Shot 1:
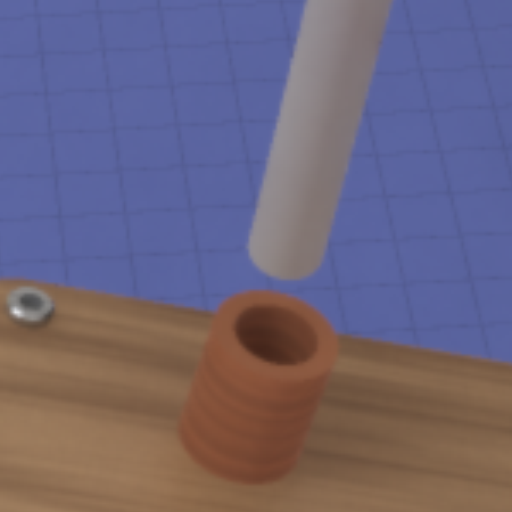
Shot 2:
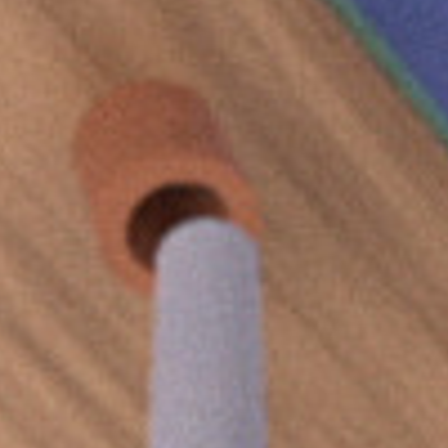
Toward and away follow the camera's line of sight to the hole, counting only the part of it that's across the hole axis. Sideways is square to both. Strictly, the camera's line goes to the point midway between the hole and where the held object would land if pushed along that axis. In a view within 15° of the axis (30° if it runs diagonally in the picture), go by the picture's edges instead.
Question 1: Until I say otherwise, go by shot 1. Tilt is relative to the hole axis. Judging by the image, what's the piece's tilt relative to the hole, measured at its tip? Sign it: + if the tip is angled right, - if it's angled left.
3°

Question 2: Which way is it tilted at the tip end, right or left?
right

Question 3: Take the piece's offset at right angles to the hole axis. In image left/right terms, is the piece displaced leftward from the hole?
Yes

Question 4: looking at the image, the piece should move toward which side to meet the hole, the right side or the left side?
the right side

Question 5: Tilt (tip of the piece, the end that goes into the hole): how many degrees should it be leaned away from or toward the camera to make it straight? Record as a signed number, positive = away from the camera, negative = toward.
-11°

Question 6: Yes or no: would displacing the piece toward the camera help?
Yes
